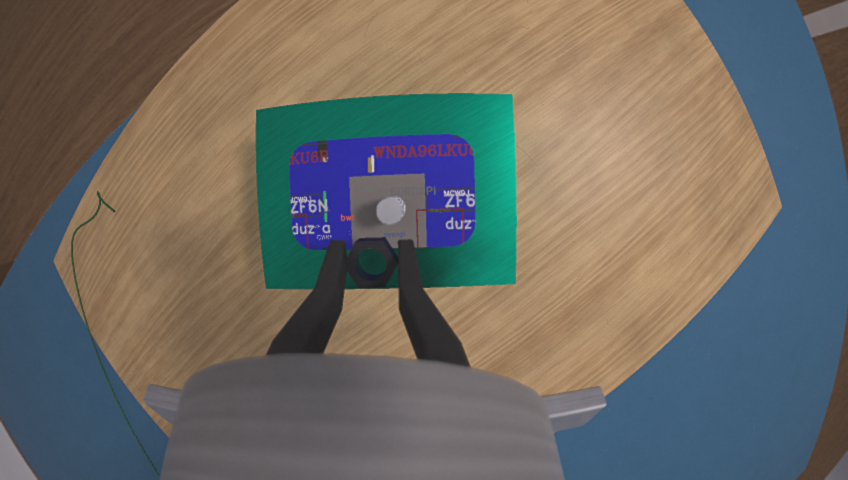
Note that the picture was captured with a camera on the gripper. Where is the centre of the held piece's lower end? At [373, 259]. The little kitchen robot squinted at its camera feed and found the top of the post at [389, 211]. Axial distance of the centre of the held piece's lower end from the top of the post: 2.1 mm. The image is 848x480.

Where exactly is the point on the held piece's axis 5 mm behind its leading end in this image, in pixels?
[371, 262]
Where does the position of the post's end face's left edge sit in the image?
[376, 211]
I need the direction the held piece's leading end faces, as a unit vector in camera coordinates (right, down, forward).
[0.00, -0.15, 0.99]
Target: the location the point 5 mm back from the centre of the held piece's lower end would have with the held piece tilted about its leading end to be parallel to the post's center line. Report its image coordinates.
[371, 262]
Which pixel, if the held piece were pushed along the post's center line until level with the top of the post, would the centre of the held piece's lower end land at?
[374, 258]
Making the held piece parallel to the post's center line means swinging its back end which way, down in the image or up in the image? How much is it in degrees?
0°
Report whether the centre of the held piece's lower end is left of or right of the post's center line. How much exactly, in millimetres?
left, 5.6 mm
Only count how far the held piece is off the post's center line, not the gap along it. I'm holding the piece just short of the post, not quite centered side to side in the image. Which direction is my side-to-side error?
Leftward.
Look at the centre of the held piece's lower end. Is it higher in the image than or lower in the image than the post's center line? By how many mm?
lower, 17.1 mm
